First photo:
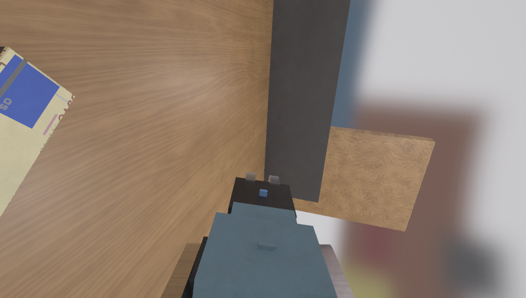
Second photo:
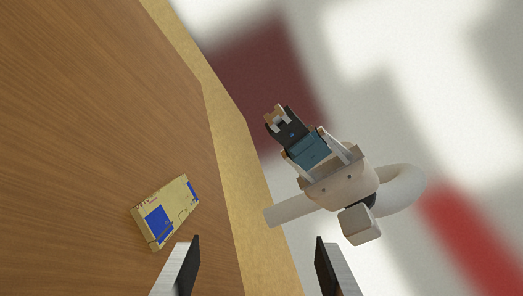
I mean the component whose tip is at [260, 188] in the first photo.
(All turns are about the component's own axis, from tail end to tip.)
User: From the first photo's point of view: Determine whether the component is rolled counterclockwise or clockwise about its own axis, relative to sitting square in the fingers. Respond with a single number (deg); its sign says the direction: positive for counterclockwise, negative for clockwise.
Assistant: -9
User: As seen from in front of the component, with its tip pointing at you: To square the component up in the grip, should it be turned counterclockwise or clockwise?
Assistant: clockwise
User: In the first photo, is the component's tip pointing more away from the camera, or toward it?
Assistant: away
